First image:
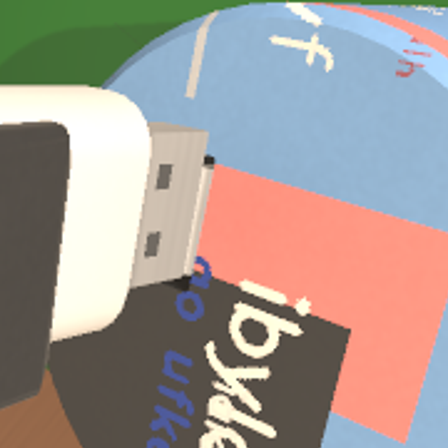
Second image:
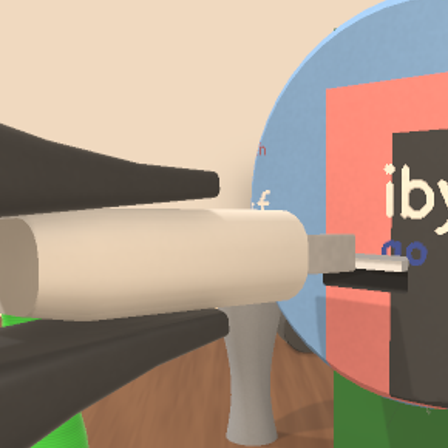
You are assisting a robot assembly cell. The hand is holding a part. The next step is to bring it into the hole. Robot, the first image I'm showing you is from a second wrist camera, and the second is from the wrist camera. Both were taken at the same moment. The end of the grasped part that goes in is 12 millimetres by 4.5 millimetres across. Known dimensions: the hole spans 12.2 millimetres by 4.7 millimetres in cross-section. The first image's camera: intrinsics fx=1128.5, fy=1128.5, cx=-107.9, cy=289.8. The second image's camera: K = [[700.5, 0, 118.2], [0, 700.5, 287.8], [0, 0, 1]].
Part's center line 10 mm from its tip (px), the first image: (100, 208)
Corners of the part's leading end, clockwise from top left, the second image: (278, 235), (356, 233), (356, 271), (278, 268)
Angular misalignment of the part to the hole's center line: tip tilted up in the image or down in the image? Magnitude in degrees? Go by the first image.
Down, 1°
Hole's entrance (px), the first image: (179, 219)
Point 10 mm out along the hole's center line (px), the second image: (317, 282)
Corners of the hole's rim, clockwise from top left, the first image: (171, 144), (216, 157), (188, 293), (145, 276)
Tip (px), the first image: (173, 200)
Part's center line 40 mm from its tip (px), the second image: (41, 264)
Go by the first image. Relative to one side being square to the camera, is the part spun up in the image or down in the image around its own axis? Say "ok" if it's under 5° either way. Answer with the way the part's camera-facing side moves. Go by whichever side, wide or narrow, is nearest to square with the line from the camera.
Down
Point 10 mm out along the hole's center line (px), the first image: (104, 231)
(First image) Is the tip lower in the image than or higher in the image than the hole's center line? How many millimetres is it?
Higher, 1.7 mm
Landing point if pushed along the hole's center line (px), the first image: (215, 193)
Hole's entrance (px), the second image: (363, 271)
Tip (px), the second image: (315, 252)
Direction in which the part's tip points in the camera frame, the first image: [0.71, -0.12, 0.69]
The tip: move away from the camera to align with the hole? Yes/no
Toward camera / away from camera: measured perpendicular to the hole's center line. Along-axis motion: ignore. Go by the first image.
Yes
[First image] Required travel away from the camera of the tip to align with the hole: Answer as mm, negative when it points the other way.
+4.0
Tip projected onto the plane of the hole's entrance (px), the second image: (341, 247)
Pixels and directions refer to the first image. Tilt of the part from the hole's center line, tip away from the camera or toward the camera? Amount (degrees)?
Away, 5°
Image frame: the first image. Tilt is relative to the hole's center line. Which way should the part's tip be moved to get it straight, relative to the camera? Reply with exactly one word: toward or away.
toward
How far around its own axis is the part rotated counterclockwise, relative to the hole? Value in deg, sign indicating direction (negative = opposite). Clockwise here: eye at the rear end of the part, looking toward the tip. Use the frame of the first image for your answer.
+3
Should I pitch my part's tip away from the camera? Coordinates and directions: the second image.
Yes.
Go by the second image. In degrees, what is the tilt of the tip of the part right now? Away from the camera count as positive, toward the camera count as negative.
-2°
